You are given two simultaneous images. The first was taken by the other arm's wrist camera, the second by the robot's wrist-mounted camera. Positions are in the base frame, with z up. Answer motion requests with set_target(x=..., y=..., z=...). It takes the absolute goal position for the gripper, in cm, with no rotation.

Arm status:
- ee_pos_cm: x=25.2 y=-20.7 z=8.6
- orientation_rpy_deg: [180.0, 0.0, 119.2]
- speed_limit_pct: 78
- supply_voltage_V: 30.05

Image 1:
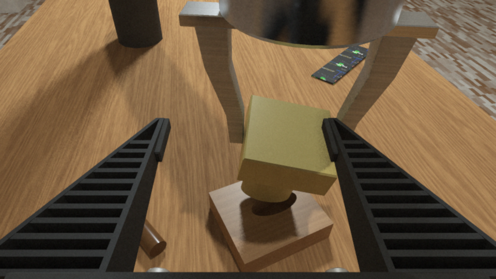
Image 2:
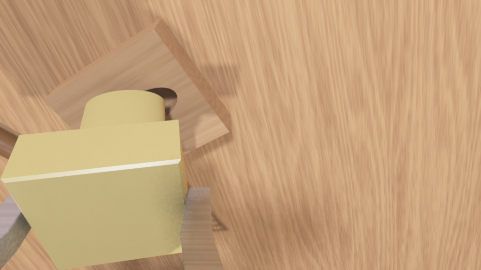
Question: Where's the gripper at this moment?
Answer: x=25.2 y=-20.7 z=8.6
